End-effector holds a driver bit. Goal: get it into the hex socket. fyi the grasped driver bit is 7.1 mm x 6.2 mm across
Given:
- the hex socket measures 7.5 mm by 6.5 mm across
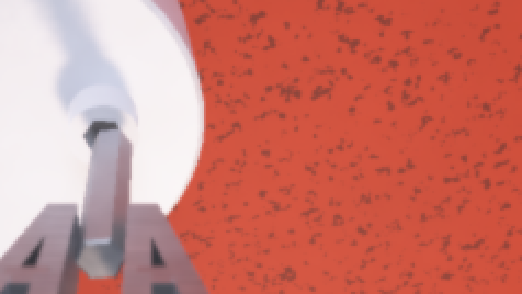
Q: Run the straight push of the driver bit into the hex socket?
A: No. Swing the driver bit's tail end 3.5° right and 6.2° to the far side, pivoting on its tip. Turn it 12.2° clockwise, as seen from its tail end. Shift the driver bit 1.5 mm left. Then push it straight in.
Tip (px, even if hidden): (112, 145)
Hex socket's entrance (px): (103, 137)
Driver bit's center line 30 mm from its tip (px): (102, 238)
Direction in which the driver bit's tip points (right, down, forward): [0.00, -0.46, 0.89]
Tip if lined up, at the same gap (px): (103, 145)
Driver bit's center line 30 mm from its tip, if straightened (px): (116, 256)
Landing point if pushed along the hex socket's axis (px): (111, 136)
